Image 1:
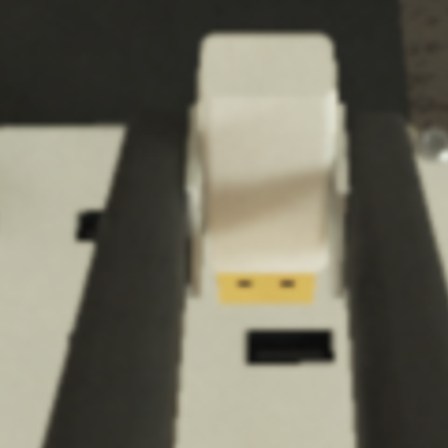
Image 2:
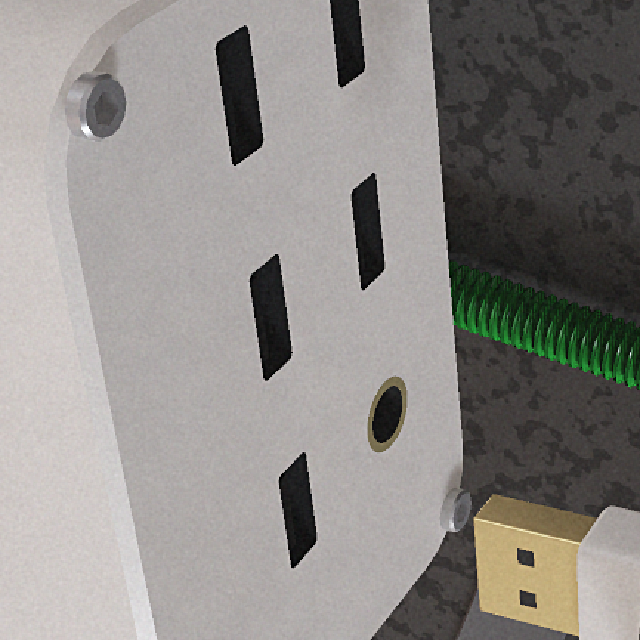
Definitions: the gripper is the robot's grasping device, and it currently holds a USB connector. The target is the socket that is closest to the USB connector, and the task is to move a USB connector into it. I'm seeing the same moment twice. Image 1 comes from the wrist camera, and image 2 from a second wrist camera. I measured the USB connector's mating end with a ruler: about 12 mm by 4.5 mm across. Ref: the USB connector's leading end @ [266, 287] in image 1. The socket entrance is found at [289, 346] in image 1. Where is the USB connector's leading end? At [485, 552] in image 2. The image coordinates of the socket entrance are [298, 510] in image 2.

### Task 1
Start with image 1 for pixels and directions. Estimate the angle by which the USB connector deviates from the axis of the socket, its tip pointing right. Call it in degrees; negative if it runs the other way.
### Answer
+0.5

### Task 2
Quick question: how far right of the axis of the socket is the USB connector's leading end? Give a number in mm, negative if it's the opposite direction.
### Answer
-3

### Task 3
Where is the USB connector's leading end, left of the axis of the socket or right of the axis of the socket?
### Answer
left

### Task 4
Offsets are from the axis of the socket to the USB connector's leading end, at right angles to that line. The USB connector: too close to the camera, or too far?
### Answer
Too close

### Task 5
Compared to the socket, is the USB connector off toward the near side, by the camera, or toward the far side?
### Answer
Toward the near side, 3 mm.

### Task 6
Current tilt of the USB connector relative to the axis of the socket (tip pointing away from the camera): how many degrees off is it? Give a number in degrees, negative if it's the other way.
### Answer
-0.3

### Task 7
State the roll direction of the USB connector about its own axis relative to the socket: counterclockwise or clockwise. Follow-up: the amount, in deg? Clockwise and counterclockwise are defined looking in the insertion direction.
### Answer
clockwise, 1.3 degrees
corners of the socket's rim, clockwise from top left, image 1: [243, 329], [333, 327], [335, 364], [244, 365]
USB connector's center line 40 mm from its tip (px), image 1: [267, 117]
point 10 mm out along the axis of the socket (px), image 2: [379, 531]
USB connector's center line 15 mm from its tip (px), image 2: [621, 585]
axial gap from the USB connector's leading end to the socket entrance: 24 mm
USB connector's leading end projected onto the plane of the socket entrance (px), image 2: [281, 499]
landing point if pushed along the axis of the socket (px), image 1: [264, 365]

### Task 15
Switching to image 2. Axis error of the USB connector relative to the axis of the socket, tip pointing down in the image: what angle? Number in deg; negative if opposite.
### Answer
+0.6

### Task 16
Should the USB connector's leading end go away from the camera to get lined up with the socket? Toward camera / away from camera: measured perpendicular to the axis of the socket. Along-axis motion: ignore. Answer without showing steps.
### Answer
yes

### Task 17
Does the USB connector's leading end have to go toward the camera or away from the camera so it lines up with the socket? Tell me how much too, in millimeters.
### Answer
away, 4 mm
